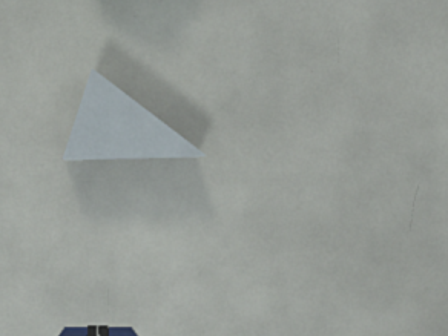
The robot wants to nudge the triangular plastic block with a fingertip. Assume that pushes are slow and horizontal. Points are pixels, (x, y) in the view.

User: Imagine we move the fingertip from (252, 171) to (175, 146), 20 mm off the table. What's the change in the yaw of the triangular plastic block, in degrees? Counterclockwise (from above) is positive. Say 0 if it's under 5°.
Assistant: 0
